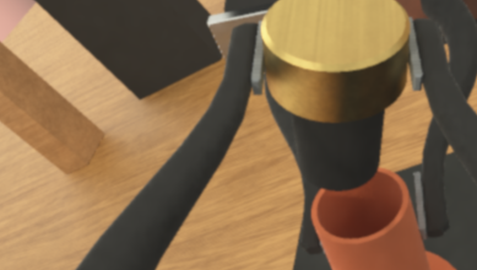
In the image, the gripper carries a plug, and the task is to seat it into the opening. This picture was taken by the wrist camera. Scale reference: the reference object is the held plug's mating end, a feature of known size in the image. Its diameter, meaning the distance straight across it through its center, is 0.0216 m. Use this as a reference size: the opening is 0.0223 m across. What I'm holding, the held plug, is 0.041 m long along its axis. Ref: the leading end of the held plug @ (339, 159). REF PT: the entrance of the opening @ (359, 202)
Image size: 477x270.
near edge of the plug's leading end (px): (348, 190)
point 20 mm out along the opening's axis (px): (339, 144)
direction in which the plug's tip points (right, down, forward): [0.02, 0.79, 0.61]
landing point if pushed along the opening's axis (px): (353, 199)
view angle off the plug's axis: 42 deg

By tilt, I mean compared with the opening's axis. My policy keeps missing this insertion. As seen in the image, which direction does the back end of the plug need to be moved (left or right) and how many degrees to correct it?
Left, 12 degrees

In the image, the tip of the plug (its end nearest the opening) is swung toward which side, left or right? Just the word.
left
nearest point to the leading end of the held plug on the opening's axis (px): (345, 161)

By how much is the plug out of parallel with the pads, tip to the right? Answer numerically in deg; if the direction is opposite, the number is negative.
0
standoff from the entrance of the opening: 14 mm
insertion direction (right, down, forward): [0.25, 0.81, 0.53]
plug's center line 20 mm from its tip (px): (337, 97)

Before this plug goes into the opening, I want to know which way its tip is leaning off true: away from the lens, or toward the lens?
Away from the lens

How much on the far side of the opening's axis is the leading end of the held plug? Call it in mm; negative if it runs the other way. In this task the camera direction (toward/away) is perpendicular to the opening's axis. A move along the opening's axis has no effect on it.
2
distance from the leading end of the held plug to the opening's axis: 2 mm
